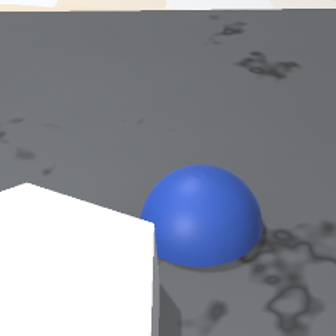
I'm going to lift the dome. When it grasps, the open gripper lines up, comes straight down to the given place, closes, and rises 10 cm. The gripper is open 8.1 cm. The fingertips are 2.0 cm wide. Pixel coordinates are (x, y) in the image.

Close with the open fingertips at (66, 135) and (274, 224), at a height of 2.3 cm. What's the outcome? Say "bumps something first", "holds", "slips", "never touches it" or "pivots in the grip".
never touches it
